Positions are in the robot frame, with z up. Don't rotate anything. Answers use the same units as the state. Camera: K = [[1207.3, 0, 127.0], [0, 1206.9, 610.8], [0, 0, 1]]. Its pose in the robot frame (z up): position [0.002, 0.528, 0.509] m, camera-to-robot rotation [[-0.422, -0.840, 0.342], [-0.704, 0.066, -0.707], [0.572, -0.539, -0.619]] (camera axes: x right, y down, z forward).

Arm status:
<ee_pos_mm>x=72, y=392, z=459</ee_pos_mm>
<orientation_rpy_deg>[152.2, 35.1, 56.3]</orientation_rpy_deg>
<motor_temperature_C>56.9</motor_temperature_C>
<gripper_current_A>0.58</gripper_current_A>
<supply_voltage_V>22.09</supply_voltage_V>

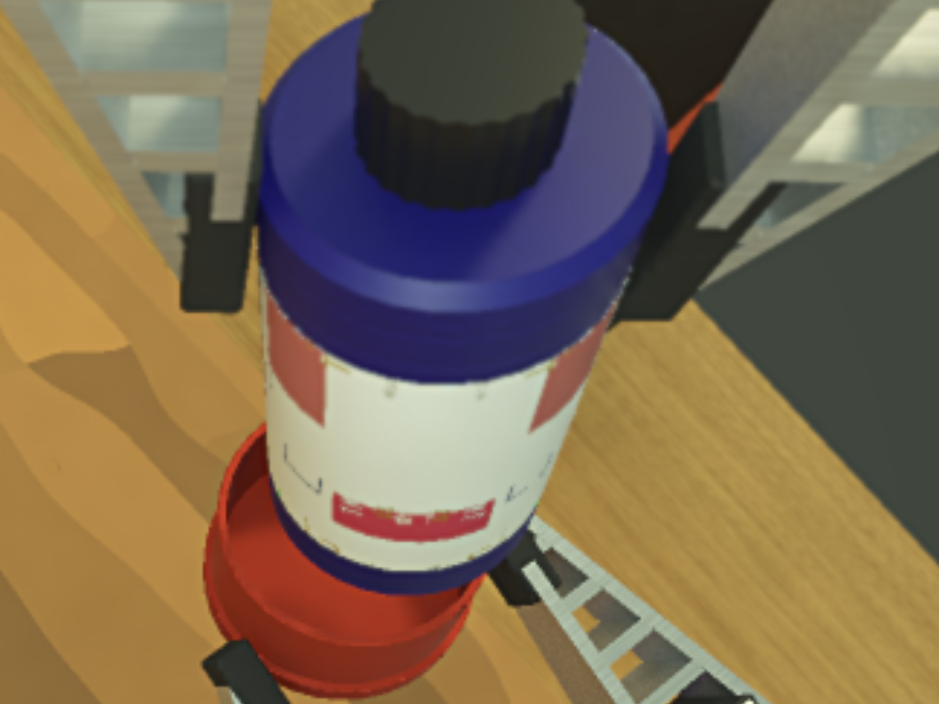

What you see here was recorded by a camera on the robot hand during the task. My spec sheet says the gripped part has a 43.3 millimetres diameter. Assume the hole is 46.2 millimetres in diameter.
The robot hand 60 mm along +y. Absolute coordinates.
x=72, y=452, z=459
